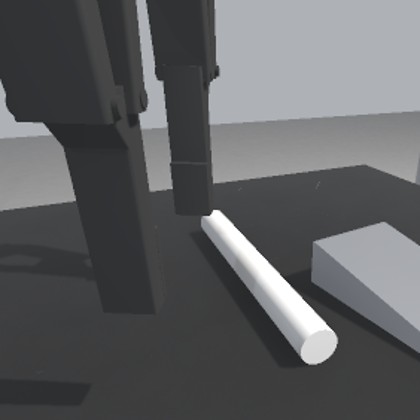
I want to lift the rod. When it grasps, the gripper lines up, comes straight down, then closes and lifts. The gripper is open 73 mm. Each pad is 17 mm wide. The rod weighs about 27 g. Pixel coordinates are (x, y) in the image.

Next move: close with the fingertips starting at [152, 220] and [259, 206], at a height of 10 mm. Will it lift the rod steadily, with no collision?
No
